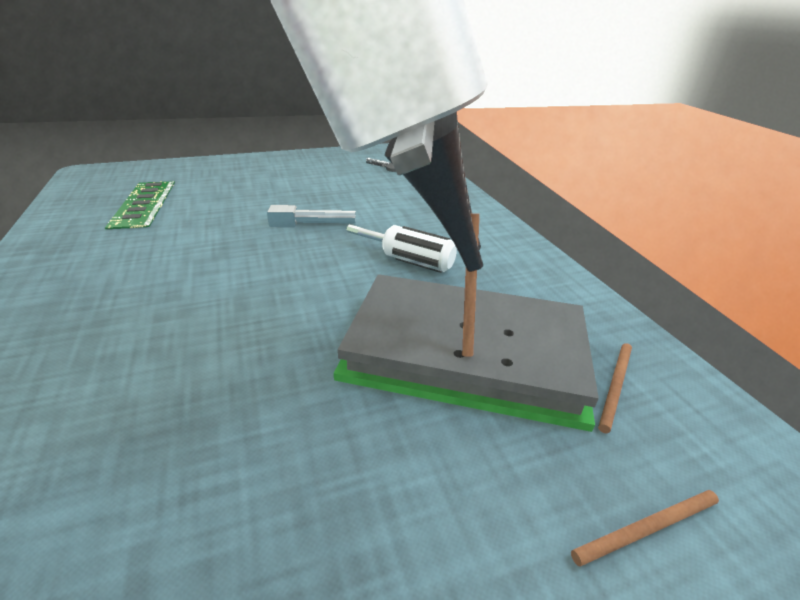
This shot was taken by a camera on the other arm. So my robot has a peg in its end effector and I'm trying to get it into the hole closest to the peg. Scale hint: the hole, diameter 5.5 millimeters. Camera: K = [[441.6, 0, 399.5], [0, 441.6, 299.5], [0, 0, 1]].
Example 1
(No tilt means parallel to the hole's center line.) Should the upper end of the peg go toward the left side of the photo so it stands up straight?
No
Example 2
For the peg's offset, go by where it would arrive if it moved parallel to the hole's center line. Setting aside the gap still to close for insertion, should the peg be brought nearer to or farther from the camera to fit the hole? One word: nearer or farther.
farther
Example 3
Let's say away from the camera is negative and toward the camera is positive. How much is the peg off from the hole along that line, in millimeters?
+1 mm
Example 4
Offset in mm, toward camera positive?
1 mm
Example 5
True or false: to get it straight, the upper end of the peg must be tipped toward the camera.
True
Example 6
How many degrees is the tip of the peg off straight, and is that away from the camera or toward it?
22°, toward the camera
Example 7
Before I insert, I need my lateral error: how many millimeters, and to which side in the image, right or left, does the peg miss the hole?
4 mm, right
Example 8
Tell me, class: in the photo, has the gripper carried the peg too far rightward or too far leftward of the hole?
It has carried it too far rightward.
